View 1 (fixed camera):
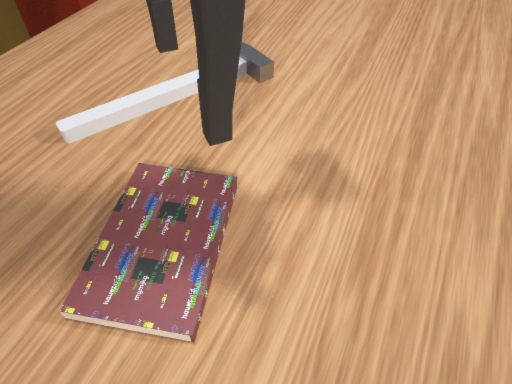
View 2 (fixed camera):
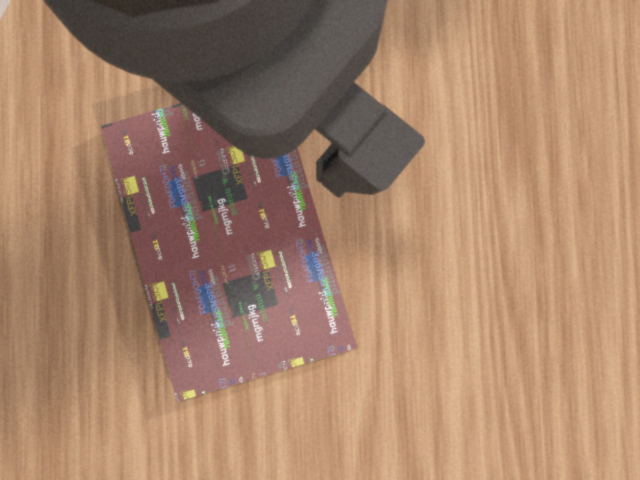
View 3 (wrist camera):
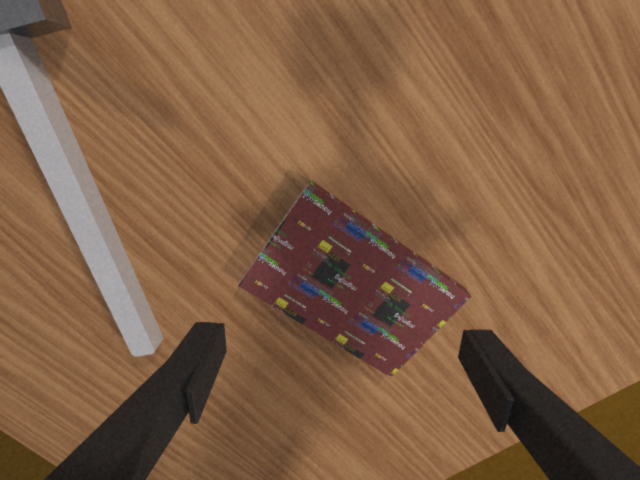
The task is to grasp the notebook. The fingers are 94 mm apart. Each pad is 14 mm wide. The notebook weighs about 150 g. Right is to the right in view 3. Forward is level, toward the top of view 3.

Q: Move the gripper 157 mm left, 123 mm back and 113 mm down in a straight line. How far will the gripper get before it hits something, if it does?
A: All the way
